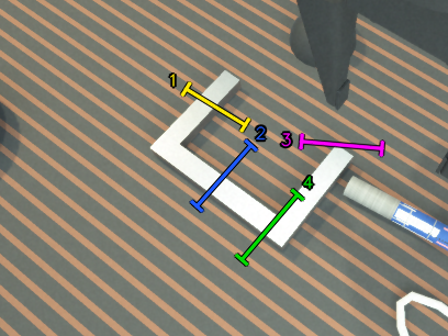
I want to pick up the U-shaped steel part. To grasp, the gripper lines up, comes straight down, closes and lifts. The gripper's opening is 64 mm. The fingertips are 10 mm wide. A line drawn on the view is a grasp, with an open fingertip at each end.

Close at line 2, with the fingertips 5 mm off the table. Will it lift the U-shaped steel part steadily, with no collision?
Yes
